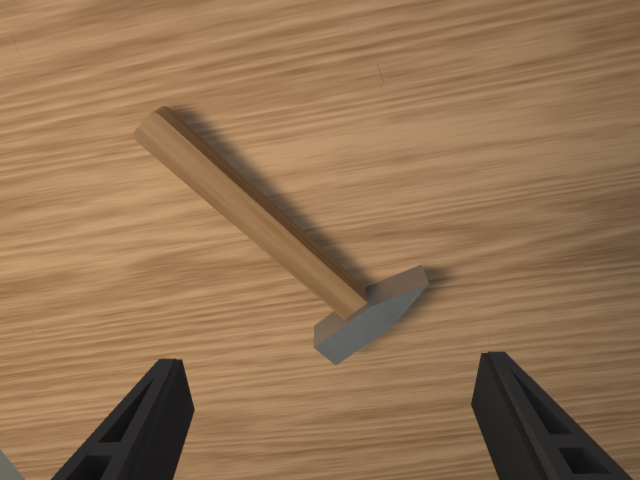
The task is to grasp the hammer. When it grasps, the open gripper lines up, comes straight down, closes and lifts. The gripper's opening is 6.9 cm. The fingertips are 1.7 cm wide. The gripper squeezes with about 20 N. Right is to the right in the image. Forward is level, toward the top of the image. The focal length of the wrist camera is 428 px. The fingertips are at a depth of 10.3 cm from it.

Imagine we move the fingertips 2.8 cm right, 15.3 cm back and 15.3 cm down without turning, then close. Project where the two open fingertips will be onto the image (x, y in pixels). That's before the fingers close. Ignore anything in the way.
(316, 371) and (411, 369)

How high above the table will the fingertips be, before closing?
1.3 cm

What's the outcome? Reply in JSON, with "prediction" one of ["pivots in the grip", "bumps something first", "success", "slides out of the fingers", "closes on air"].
{"prediction": "closes on air"}

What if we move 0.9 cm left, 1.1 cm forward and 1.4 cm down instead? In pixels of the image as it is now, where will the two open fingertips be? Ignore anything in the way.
(161, 310) and (428, 304)

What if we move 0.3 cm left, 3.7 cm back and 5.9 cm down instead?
(234, 336) and (406, 332)

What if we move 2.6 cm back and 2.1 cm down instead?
(219, 392) and (439, 388)

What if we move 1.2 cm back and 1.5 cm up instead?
(179, 472) and (486, 467)

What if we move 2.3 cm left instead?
(94, 384) and (378, 378)

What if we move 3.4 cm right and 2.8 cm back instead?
(328, 459) and (582, 454)
